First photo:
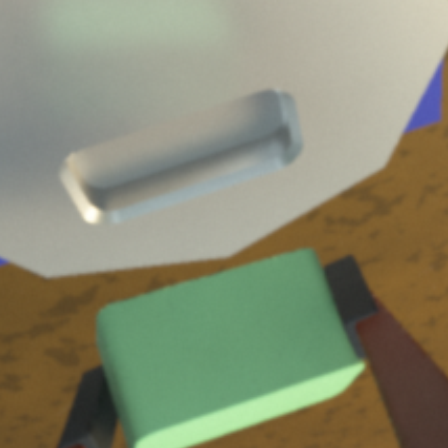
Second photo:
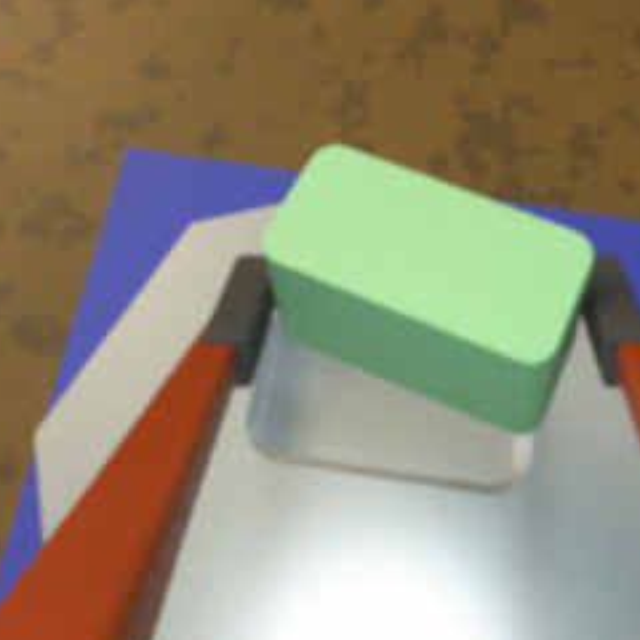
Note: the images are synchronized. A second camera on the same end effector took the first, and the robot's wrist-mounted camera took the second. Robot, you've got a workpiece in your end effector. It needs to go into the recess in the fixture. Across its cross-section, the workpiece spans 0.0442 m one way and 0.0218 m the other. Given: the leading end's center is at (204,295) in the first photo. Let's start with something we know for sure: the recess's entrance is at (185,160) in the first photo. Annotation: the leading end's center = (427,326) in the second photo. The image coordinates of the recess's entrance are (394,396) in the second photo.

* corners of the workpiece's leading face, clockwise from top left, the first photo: (96,307), (318,243), (294,286), (95,346)
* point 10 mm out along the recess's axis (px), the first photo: (196,198)
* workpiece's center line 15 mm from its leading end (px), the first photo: (230,367)
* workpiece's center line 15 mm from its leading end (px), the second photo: (427,279)
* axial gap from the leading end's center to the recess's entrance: 29.4 mm
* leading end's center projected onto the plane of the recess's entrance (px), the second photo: (420,373)
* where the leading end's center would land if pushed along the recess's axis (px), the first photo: (172,179)

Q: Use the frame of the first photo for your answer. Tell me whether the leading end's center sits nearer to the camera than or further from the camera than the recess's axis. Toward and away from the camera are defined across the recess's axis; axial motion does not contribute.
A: further

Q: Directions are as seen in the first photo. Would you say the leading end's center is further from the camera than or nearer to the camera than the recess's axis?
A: further

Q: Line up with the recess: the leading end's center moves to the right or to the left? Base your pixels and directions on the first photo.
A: right

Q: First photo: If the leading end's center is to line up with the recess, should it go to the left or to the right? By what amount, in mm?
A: 3.8 mm right

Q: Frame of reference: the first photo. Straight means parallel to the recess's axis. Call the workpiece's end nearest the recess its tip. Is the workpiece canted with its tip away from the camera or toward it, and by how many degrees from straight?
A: Tip toward the camera, 10°

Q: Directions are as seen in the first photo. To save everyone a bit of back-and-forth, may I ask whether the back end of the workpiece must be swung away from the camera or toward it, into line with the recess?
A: Toward

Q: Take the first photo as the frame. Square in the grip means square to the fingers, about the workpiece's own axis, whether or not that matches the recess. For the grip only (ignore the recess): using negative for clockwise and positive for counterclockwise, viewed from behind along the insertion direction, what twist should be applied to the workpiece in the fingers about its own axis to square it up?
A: 24°

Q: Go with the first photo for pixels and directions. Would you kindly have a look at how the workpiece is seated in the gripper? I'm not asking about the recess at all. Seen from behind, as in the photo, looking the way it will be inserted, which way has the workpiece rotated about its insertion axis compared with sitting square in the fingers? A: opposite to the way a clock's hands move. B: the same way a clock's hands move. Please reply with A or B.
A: B

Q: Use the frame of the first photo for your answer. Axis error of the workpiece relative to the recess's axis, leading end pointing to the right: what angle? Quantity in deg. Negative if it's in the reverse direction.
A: -4

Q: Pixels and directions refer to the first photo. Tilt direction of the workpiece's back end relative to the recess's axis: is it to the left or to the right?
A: right

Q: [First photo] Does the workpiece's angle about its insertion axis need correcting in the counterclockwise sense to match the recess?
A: Yes.

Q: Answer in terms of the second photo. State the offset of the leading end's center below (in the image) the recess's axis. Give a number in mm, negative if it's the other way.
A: -4.1
